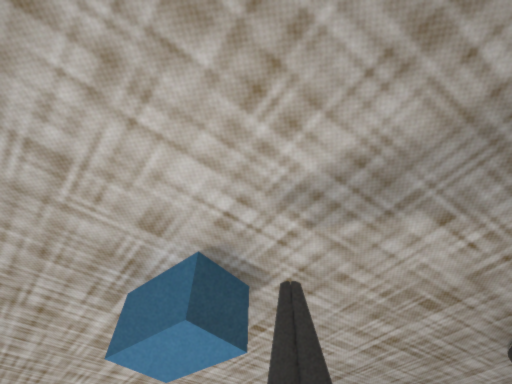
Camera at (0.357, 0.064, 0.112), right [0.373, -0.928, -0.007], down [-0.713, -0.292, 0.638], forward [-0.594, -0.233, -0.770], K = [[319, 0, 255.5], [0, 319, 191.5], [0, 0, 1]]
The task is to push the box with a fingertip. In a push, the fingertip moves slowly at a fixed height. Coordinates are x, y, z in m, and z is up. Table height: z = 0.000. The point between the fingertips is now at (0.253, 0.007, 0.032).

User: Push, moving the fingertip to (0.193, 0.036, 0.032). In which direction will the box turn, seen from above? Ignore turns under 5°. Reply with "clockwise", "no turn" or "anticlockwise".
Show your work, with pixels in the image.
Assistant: The push goes from (289, 285) to (190, 335).
In the image, it goes mostly left.
The center of mass is at (181, 320). Projected to the push's height, it's at (177, 342).
The push's line passes through the center of mass.
Pushing left, through the center of mass, slides it with almost no turn.
Answer: no turn

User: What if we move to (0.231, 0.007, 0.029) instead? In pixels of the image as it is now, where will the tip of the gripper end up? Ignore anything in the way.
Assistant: (269, 304)
